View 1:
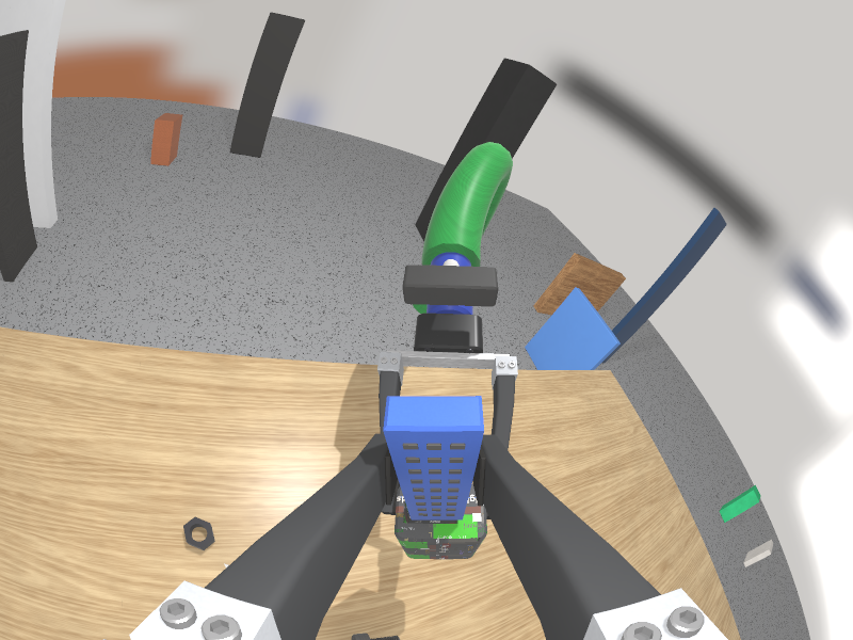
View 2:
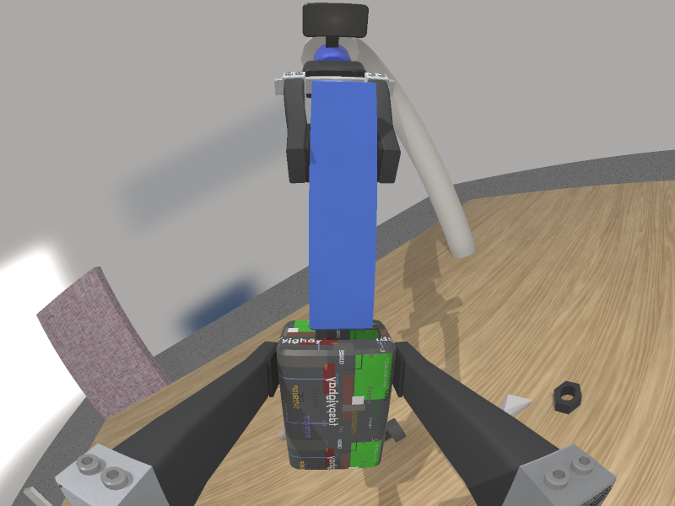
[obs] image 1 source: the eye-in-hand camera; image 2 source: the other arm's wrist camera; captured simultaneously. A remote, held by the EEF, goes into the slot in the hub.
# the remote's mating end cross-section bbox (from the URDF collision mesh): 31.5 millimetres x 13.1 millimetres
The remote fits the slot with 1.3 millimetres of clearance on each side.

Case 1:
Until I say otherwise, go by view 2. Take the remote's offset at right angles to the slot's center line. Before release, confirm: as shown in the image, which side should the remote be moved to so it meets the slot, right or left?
Right
